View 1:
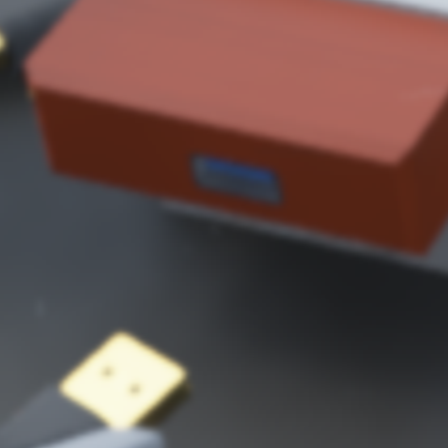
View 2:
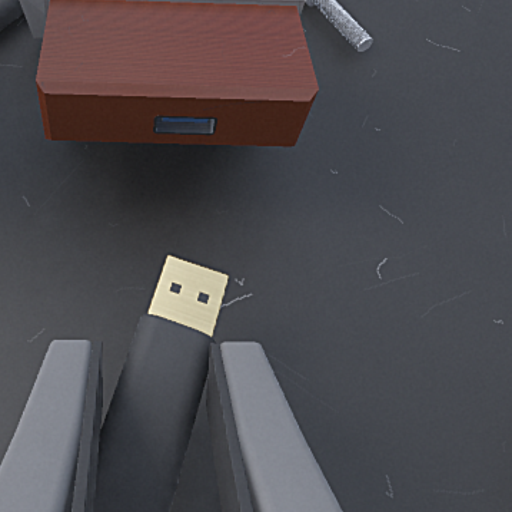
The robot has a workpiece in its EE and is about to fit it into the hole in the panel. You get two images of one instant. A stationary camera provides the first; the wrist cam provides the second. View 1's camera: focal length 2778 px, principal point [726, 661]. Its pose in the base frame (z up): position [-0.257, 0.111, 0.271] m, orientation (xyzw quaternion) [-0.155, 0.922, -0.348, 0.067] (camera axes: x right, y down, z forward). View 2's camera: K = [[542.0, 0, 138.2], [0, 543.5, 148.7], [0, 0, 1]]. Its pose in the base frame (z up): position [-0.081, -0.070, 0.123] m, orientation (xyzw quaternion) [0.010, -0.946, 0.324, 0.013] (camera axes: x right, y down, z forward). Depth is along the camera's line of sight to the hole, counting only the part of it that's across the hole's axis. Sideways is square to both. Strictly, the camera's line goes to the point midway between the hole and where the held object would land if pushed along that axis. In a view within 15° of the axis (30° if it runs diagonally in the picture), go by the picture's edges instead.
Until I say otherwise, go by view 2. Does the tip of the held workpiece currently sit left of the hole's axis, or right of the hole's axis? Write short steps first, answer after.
Tip at [197, 268], hole at [185, 125]
Gap along the axis ≈ 29.5 mm
Pushed straight in, it lands at [190, 146]
Its miss has a component of 3.8 px right
Scale that way ≈ 4.59 px/mm
Offset = 3.8 / 4.59 = 0.8 mm
Final answer: right
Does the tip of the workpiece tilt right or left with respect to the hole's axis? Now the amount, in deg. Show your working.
Tip at [197, 268]
30 mm back along its center line: [145, 435]
If it were straight, that would be at [208, 445]
The difference has a component of 63.6 px left
At about 6.22 px/mm, that's 63.6 / 6.22 = 10.2 mm
Its back end leans asin(10.2 / 30) = 20° that way, so its tip points right
Final answer: 20 degrees right
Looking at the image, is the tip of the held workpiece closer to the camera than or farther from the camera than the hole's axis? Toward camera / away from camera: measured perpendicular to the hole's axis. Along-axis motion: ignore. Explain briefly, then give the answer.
View 2: tip at [197, 268], hole at [185, 125]
View 1: tip at [157, 364], hole at [236, 179]
Let g be the gap along the axis, d the offset away from view 2's camera, and s the offset to the right in view 2
s ≈ 0.8 mm
In view 2 it looks 27.3 mm out along the axis: 0.76 g + 0.64 d = 27.3
In view 1 it looks 5.6 mm across the axis (right is positive): 0.68 d + 0.73 s = 5.6
Solving: g = 29.7 mm, d = 7.4 mm
Final answer: farther
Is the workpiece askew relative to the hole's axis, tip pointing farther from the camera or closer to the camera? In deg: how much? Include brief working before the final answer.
If it were straight, the workpiece would be seen about 65° from end-on
It's seen about 71° from end-on
Its back end leans 71 - 65 = 6° farther from the camera, so its tip points closer to the camera
Final answer: 6 degrees closer
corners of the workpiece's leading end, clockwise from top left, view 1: [120, 333], [184, 372], [193, 395], [129, 357]
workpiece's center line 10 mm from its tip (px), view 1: [102, 414]
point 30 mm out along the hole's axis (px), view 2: [192, 253]
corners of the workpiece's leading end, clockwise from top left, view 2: [167, 254], [229, 274], [226, 282], [167, 262]
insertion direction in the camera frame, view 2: [0.01, -0.79, 0.61]
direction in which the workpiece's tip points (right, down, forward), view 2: [0.34, -0.81, 0.48]
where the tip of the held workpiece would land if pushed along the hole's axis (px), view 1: [256, 224]
